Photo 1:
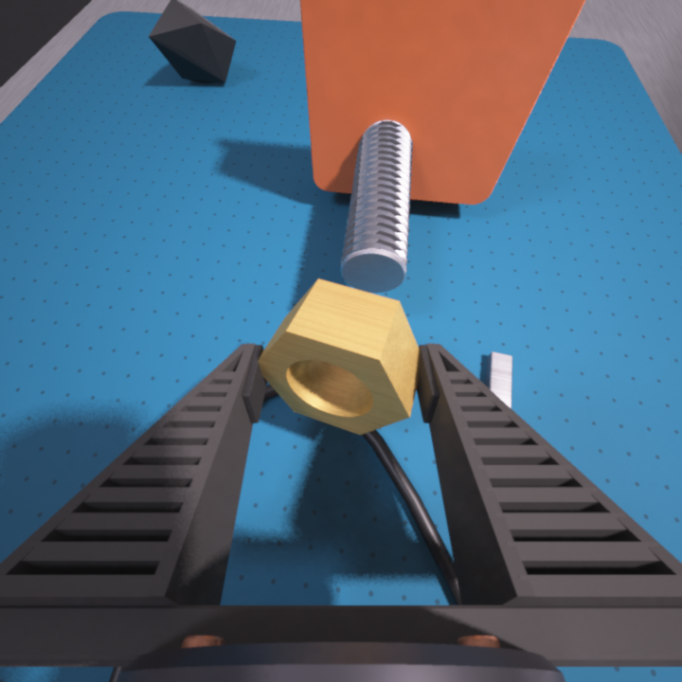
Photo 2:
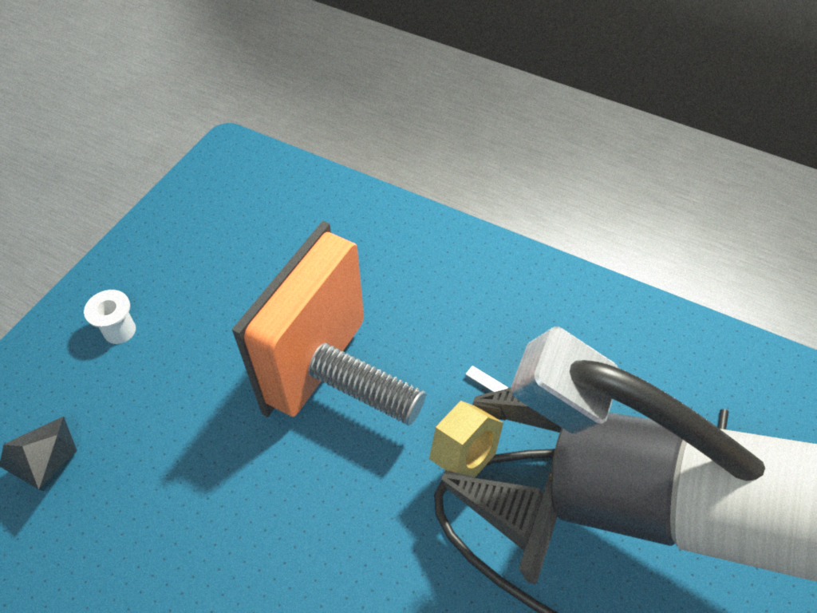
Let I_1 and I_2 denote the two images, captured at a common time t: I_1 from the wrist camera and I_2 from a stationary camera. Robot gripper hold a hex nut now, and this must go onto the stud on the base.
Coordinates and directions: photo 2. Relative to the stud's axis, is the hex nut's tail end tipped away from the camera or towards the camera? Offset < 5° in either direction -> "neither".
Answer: towards
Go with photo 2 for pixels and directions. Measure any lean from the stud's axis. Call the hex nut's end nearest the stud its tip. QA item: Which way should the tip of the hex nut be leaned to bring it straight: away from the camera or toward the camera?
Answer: The tip should be leaned 18° toward the camera.
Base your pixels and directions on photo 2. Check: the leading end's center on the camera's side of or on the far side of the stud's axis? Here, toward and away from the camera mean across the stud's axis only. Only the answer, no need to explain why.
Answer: camera's side
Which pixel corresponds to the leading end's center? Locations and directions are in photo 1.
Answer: (351, 336)
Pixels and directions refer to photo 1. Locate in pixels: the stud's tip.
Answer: (372, 274)
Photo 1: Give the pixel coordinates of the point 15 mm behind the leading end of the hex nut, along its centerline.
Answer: (335, 374)
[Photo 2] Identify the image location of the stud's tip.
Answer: (417, 408)
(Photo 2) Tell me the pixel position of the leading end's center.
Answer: (453, 432)
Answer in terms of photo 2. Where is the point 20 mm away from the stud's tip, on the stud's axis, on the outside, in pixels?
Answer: (446, 423)
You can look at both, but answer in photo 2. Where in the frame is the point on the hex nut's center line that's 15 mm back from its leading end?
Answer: (472, 444)
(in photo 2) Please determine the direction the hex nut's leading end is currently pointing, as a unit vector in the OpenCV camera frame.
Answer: [-0.72, -0.40, 0.57]
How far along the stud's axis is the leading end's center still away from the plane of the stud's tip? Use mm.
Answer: 27 mm
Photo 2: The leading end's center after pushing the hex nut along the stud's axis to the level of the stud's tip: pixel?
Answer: (413, 412)
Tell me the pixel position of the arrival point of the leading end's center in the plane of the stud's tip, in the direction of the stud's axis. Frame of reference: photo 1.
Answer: (360, 267)
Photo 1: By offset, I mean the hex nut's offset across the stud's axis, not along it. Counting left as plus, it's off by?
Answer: 5 mm
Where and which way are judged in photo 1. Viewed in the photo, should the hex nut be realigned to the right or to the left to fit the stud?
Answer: Right
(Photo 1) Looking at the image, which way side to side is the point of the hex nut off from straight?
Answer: Right
